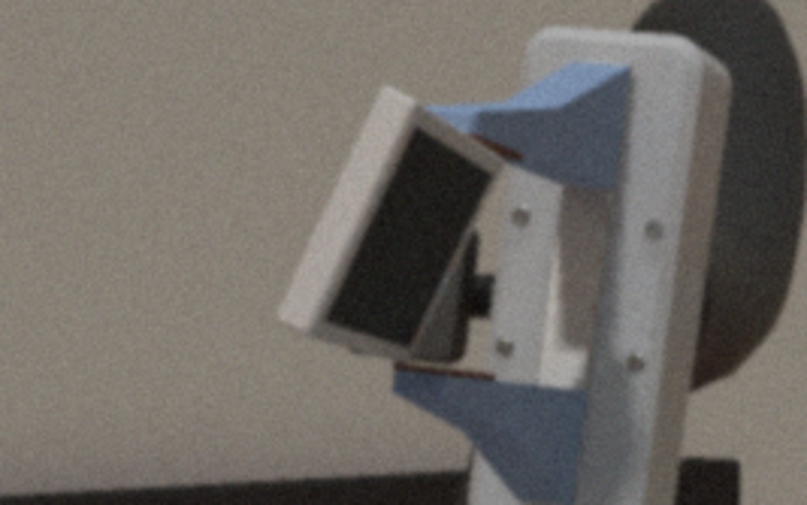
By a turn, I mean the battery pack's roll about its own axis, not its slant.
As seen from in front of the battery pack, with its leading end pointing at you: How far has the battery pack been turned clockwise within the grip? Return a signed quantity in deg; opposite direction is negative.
+19
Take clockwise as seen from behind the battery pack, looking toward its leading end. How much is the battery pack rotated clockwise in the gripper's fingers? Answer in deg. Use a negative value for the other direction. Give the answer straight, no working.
-19
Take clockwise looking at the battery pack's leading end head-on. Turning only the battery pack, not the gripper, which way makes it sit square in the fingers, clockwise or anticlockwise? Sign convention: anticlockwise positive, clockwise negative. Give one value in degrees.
+19
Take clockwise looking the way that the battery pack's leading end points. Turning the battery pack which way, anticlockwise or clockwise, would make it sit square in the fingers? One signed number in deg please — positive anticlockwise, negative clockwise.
-19
